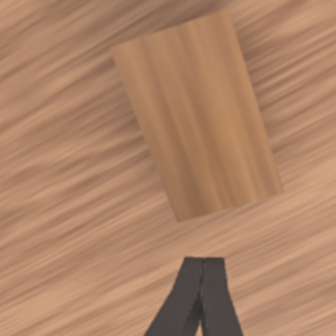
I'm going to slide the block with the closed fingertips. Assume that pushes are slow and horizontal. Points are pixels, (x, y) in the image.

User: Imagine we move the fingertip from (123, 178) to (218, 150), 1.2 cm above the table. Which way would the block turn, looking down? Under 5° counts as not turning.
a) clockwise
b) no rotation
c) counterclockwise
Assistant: c
